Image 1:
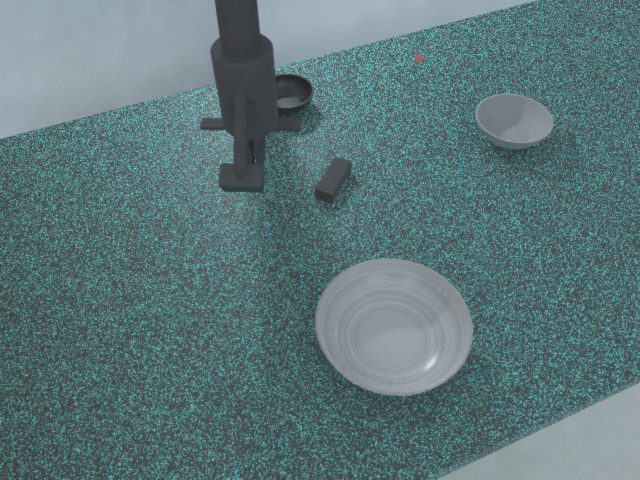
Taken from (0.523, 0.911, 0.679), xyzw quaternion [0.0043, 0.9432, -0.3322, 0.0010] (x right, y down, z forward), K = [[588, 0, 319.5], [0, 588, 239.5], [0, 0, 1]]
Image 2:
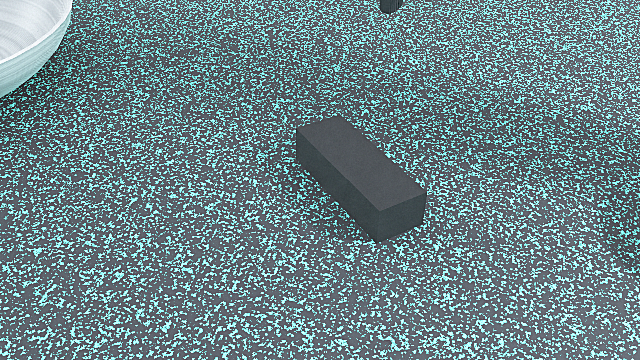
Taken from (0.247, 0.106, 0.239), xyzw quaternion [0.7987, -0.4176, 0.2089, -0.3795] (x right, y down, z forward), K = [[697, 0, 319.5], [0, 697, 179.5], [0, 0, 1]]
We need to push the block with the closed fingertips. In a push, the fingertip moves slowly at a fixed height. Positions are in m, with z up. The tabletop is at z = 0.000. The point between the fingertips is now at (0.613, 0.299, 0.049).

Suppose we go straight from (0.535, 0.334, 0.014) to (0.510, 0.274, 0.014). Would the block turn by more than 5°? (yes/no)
no
